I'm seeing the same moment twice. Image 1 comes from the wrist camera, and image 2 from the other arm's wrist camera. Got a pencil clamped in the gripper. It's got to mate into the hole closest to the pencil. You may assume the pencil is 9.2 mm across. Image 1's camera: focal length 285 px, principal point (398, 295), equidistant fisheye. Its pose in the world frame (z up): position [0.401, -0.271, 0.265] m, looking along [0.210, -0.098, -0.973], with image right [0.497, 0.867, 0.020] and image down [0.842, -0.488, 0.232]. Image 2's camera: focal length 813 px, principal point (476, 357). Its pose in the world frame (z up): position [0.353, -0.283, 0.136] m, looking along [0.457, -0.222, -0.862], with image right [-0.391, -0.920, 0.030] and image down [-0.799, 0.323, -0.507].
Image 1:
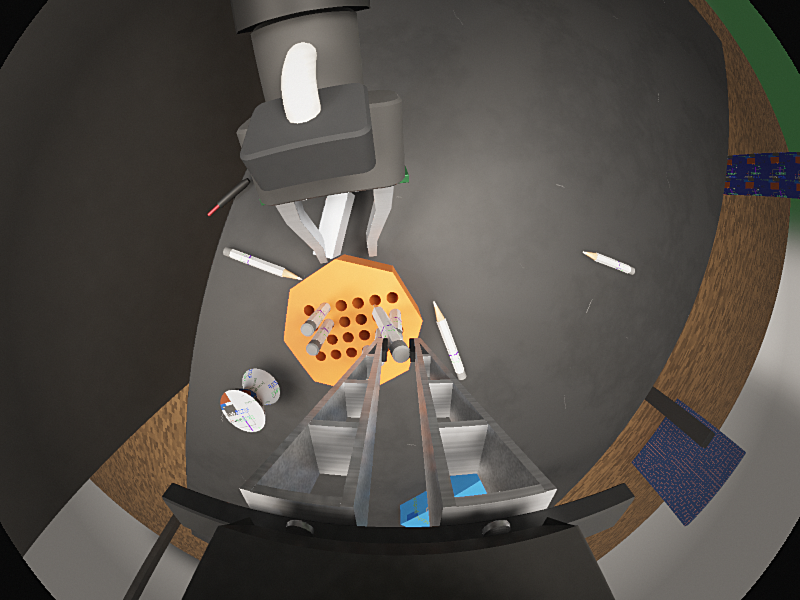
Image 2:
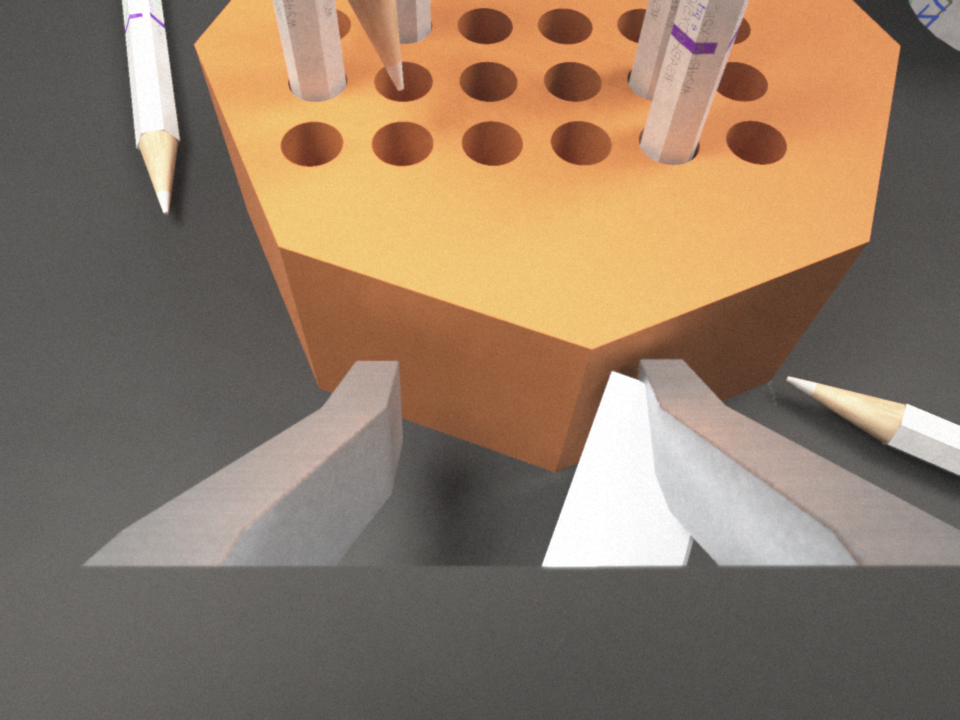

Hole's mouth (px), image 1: (375, 300)
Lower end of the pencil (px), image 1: (374, 304)
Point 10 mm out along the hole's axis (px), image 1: (374, 303)
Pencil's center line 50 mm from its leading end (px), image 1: (386, 326)
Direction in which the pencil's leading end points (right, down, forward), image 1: [-0.22, -0.23, 0.95]
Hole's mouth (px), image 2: (402, 143)
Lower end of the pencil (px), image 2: (400, 88)
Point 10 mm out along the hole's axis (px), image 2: (399, 93)
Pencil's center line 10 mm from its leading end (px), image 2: (382, 29)
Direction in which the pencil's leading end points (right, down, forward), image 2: [0.17, 0.52, 0.83]
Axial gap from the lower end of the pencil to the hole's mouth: 10.0 mm
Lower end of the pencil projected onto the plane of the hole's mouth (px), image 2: (403, 138)
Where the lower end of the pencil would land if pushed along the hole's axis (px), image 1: (375, 301)
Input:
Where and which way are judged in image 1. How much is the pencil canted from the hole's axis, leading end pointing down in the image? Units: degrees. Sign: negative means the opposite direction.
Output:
0
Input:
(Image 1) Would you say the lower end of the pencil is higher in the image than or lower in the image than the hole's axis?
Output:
Lower
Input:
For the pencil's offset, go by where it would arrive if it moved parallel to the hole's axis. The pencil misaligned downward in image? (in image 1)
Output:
Yes
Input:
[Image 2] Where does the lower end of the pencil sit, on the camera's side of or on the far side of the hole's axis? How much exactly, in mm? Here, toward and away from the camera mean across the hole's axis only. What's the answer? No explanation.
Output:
Far side, 1.0 mm
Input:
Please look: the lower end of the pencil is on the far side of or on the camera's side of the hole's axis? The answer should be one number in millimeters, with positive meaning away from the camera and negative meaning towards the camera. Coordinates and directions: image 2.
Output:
+1.0
